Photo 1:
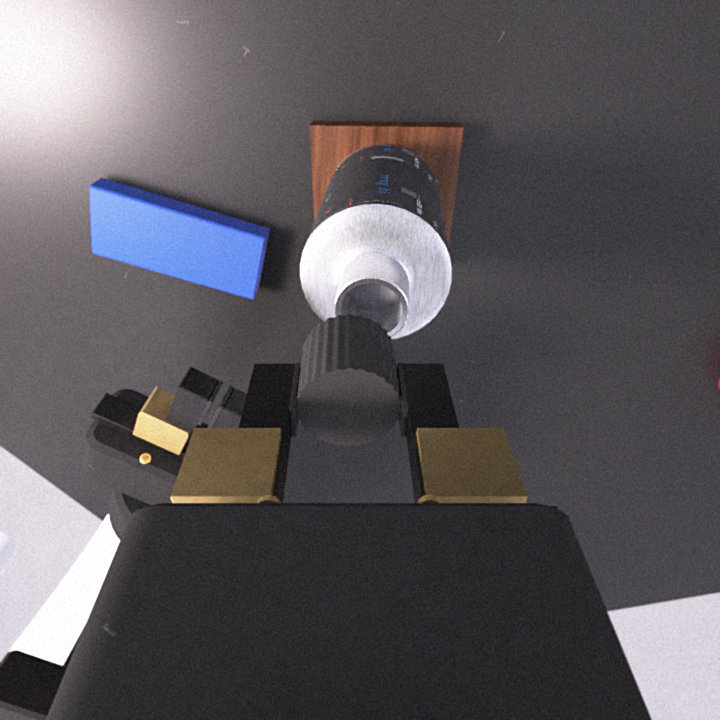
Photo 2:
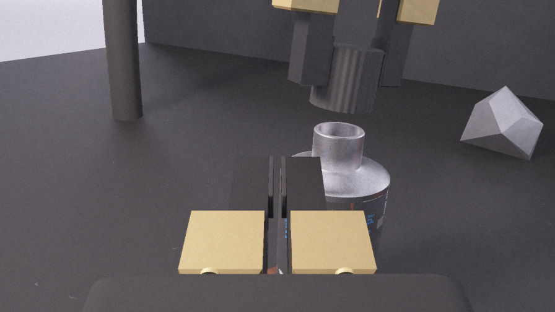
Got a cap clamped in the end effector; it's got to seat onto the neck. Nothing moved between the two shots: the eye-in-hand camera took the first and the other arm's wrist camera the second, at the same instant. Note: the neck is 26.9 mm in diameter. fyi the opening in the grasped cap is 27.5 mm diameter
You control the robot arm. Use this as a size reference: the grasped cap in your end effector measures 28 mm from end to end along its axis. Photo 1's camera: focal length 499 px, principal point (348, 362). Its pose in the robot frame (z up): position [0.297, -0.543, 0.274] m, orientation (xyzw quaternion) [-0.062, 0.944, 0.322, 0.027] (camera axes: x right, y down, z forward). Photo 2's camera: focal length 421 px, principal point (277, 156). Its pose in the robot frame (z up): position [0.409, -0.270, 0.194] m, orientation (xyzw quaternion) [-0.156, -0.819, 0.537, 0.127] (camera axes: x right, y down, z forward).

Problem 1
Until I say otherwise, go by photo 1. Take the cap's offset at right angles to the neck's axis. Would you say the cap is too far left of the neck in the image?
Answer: Yes
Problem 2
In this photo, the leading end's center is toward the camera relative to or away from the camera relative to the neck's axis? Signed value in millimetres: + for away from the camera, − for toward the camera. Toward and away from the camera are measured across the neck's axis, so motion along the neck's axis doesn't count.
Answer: 8.0
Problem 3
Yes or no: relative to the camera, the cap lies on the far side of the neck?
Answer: Yes
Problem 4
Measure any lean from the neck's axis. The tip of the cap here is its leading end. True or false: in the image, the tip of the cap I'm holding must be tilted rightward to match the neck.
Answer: True
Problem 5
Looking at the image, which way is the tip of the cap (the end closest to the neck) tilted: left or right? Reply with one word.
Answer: left
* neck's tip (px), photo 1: (371, 310)
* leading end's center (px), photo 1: (348, 353)
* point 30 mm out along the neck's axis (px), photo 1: (365, 361)
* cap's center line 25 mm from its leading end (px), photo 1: (348, 402)
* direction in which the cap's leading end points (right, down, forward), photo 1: [0.00, -0.61, 0.80]
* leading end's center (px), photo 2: (340, 105)
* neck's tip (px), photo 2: (339, 129)
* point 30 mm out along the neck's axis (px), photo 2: (345, 73)
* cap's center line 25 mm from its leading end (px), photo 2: (349, 53)
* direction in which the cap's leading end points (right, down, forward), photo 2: [-0.12, 0.93, 0.35]
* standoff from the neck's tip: 16.0 mm
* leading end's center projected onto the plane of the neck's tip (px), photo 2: (337, 135)
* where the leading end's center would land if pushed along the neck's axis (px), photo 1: (352, 327)
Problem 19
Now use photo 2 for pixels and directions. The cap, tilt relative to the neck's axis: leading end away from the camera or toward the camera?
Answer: toward
